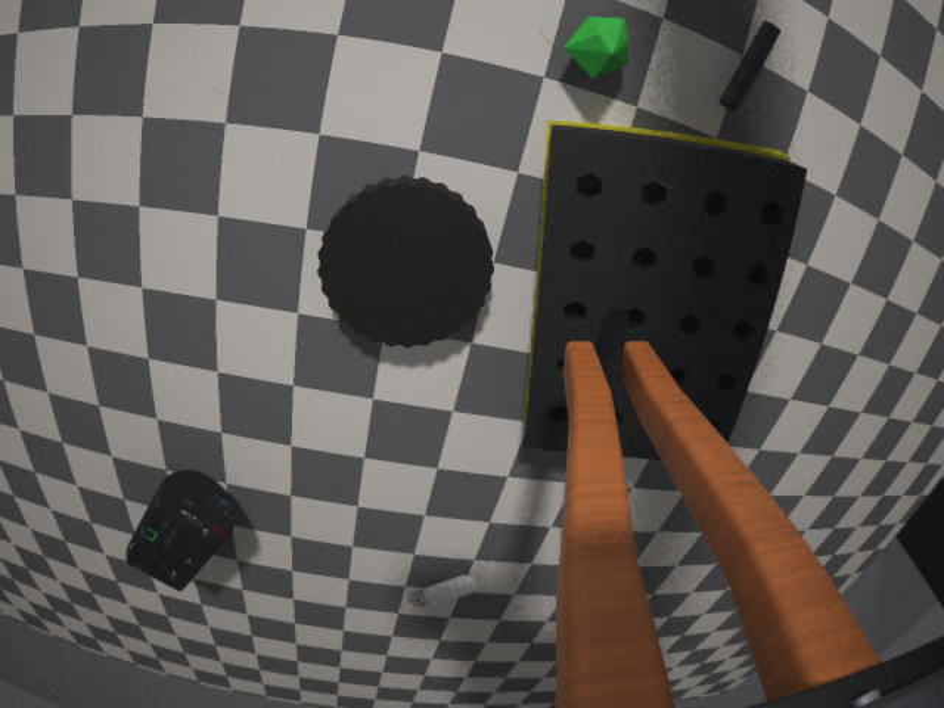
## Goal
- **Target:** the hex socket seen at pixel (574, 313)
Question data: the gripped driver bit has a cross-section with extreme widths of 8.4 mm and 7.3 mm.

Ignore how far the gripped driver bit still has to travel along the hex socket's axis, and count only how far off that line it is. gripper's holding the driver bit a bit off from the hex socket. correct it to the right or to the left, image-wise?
to the left

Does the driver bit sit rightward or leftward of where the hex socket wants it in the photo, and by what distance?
Rightward, 14.2 mm

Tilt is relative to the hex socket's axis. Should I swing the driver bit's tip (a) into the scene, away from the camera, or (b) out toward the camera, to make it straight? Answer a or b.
b

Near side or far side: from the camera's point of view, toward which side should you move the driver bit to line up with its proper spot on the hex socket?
Near side

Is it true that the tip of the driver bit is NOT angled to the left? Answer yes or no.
yes
